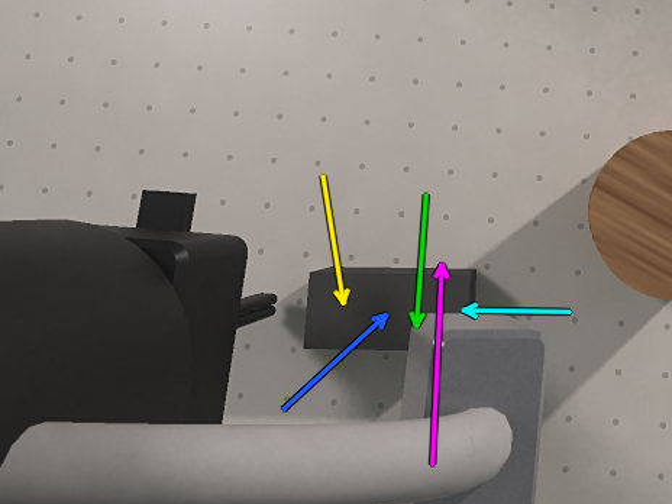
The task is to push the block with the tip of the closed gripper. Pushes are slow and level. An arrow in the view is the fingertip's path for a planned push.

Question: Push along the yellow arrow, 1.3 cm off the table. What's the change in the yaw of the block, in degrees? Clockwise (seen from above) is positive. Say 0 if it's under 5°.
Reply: -23
